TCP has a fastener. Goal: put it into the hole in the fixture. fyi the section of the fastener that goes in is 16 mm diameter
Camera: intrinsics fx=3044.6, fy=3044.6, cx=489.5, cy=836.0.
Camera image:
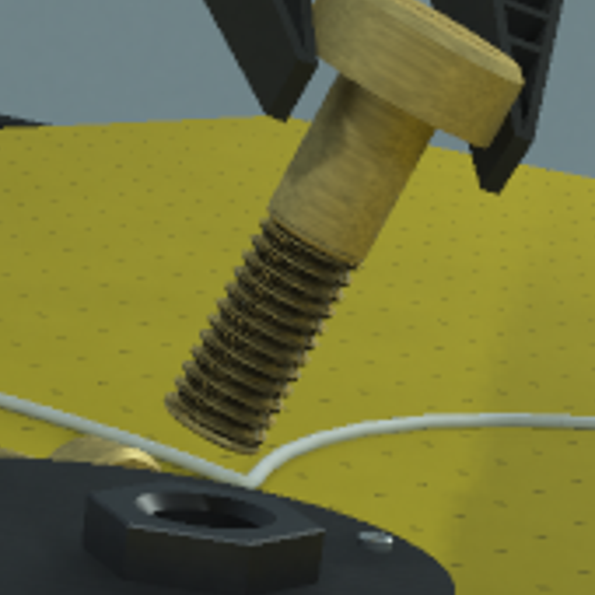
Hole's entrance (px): (206, 510)
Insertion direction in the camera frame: [-0.14, 0.94, 0.32]
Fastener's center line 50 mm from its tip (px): (378, 117)

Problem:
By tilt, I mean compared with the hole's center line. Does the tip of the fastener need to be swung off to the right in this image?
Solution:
Yes.

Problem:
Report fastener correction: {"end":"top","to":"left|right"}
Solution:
{"end":"top","to":"left"}
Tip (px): (209, 429)
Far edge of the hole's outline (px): (207, 497)

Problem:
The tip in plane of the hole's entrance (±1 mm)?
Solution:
No
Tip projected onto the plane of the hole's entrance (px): (201, 505)
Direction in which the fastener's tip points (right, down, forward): [-0.49, 0.82, 0.28]
